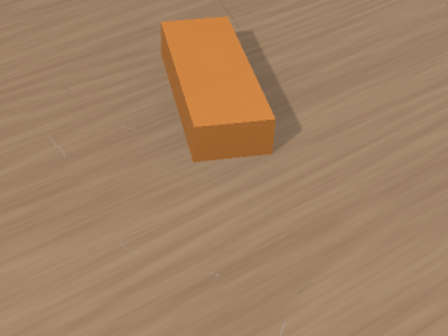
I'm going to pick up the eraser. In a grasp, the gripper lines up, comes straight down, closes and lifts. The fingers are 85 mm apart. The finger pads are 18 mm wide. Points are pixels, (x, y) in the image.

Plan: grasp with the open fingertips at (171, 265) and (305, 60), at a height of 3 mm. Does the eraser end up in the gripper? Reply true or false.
false
